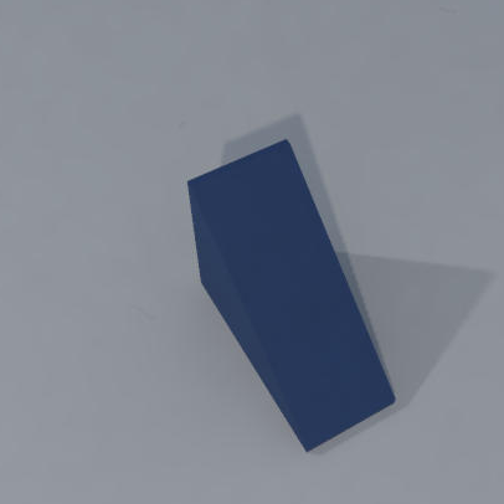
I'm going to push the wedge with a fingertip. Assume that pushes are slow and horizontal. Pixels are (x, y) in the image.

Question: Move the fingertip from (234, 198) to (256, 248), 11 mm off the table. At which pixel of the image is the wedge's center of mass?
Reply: (278, 287)

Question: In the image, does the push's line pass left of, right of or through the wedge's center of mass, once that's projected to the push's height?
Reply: Through it

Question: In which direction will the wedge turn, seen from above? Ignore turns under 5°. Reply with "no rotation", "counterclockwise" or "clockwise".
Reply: no rotation
